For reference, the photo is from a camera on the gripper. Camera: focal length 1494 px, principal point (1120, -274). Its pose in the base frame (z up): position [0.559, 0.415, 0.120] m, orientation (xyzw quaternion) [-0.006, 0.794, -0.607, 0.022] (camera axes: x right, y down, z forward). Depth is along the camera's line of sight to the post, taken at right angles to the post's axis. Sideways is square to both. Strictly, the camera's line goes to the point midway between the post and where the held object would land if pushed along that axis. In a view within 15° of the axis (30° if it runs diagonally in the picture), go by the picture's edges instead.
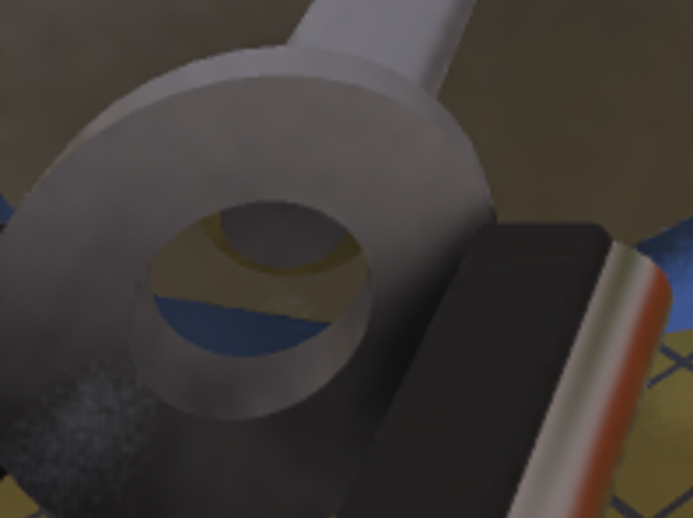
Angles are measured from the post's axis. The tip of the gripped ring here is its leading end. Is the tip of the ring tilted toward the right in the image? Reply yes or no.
no
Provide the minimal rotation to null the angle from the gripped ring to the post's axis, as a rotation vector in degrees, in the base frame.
[-14, -4, -14]
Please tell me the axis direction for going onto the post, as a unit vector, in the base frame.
[0.27, -0.96, 0.00]
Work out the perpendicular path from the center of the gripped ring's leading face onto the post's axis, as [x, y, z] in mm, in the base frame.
[0.0, 0.0, 0.1]
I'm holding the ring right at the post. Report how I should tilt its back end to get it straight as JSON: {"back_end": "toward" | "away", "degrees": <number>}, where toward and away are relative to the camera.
{"back_end": "away", "degrees": 19.8}
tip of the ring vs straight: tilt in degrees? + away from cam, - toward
+19.8°
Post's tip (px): (285, 215)
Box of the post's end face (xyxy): [220, 162, 350, 267]
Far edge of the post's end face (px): (260, 263)
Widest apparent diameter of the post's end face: 131 px
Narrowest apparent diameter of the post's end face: 105 px
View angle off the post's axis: 33.9°
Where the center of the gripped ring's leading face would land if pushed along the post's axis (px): (286, 216)
